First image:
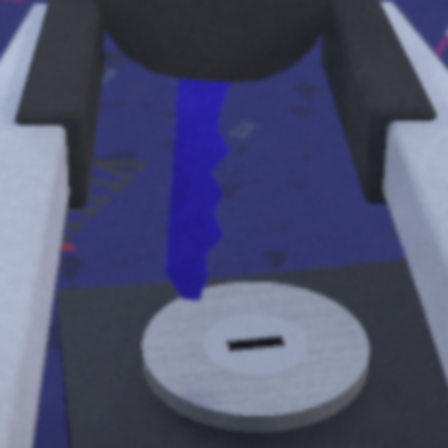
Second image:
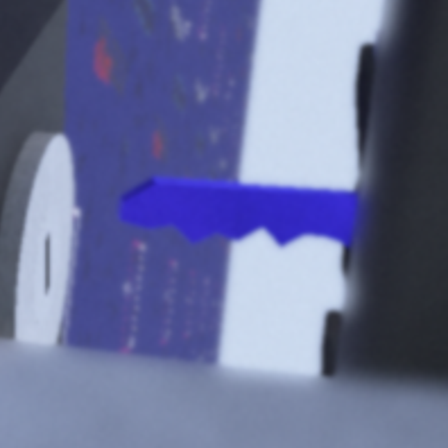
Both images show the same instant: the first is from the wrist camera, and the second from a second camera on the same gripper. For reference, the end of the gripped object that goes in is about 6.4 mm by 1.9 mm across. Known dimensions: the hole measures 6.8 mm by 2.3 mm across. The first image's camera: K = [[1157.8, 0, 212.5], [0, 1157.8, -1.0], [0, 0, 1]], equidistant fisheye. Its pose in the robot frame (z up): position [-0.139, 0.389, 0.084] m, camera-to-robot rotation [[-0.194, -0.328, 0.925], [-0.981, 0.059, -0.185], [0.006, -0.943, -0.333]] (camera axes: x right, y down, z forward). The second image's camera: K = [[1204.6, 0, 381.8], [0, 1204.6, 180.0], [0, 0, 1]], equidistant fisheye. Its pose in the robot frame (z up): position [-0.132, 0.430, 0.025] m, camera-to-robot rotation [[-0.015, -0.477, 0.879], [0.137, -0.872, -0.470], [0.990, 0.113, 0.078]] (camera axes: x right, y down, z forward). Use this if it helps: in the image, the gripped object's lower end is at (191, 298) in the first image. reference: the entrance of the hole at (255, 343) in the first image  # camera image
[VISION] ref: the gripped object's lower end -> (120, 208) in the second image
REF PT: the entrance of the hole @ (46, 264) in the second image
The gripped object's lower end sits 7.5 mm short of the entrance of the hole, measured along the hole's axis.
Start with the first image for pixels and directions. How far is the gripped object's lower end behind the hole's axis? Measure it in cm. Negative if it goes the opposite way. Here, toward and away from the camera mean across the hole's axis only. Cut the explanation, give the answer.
-0.2

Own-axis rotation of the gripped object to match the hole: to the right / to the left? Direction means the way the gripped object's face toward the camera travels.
right

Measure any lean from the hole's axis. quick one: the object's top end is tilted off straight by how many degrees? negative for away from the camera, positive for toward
-21°

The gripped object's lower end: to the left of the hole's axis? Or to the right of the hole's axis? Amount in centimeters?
left, 0.8 cm

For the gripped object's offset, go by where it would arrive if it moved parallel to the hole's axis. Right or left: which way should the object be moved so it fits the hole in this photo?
right

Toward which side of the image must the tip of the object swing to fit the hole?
Right

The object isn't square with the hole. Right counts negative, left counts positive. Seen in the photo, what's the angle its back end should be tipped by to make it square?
3°
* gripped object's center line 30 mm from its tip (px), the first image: (210, 36)
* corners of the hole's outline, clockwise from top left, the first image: (225, 341), (281, 335), (285, 346), (229, 352)
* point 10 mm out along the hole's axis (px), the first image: (257, 273)
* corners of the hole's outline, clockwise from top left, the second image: (49, 230), (49, 286), (44, 298), (44, 241)
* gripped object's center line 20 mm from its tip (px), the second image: (307, 218)
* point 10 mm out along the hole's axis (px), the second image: (142, 276)
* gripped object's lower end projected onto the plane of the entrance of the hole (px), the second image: (46, 199)
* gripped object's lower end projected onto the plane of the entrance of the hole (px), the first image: (191, 351)

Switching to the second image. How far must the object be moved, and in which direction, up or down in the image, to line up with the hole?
7 mm down
